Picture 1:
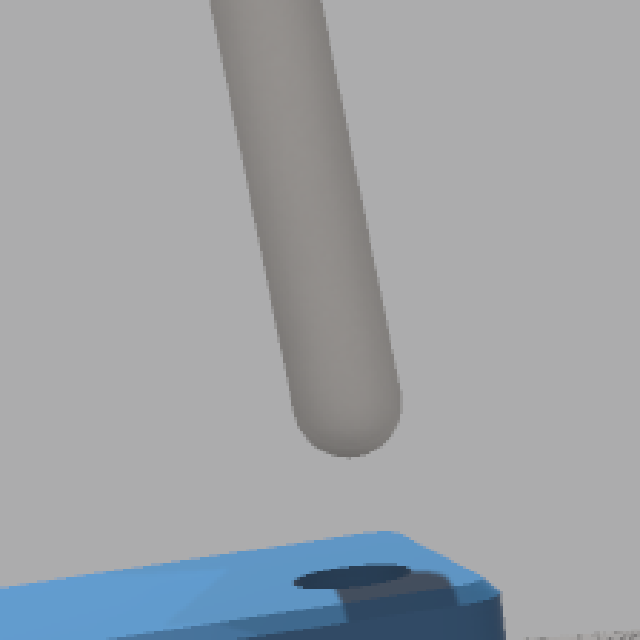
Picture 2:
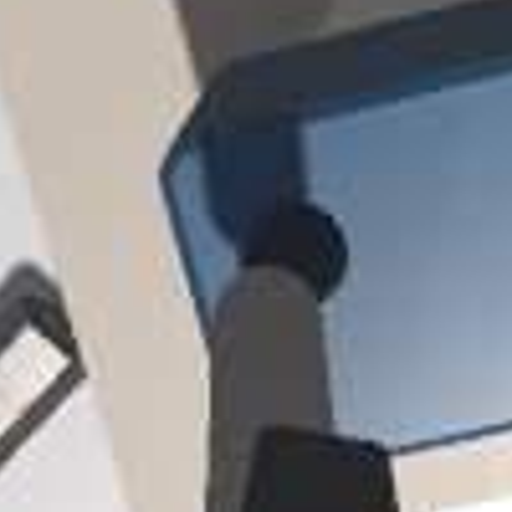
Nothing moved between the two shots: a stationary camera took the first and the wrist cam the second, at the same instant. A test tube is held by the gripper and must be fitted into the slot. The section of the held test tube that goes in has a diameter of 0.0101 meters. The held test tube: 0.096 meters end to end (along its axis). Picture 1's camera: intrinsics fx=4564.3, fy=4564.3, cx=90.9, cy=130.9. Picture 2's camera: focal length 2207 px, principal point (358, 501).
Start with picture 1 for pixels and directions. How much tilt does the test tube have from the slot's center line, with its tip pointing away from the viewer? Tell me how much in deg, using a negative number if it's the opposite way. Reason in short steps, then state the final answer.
If it were straight, the test tube would be seen about 81° from end-on
It's seen about 83° from end-on
Its rear end leans 83 - 81 = 2° away from the viewer, so its tip points toward the viewer
So: -2
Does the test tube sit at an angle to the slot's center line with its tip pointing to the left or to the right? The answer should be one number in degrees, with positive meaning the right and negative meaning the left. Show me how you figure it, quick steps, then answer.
Tip at (358, 455)
30 mm back along its center line: (293, 137)
If it were straight, that would be at (322, 133)
The difference has a component of 29.0 px to the left
At about 10.89 px/mm, that's 29.0 / 10.89 = 2.7 mm
Its rear end leans asin(2.7 / 30) = 5° that way, so its tip points to the right
So: 5
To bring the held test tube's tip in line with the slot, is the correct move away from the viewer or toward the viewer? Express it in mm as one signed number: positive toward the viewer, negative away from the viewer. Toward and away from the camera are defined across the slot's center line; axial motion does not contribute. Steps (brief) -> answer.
Picture 1: tip at (358, 455), slot at (352, 576)
Picture 2: tip at (266, 305), slot at (292, 255)
Let g be the gap along the axis, d the offset away from picture 1's camera, and s the offset to the right in picture 1
s ≈ 1.8 mm
In picture 1 it looks 11.0 mm out along the axis: 0.98 g + 0.18 d = 11.0
In picture 2 it looks 5.2 mm out along the axis: 0.25 g + 0.93 d + 0.27 s = 5.2
Solving: g = 10.8 mm, d = 2.2 mm
So: 2.2
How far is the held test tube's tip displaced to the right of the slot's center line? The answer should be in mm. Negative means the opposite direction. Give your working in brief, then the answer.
Tip at (358, 455), slot at (352, 576)
Gap along the axis ≈ 10.8 mm
Pushed straight in, it lands at (371, 570)
Its miss has a component of 19.0 px to the right
Scale that way ≈ 10.86 px/mm
Offset = 19.0 / 10.86 = 1.7 mm
So: 1.7
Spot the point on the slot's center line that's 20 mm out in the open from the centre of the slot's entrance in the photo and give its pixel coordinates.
(328, 362)
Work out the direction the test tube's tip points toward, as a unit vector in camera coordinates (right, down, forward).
[0.20, 0.98, 0.04]
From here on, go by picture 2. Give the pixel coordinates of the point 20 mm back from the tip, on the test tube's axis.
(269, 374)
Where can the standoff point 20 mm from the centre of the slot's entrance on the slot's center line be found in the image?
(277, 309)
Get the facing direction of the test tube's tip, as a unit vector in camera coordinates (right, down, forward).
[-0.05, -0.38, 0.92]
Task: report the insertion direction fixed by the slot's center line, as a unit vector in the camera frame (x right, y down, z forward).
[0.04, -0.35, 0.94]
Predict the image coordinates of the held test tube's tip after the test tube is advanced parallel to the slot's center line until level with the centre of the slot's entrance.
(275, 276)
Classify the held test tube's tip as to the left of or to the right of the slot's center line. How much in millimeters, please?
1.7 mm left
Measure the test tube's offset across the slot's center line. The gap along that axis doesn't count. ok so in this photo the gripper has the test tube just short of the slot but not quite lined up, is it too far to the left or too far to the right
too far to the left
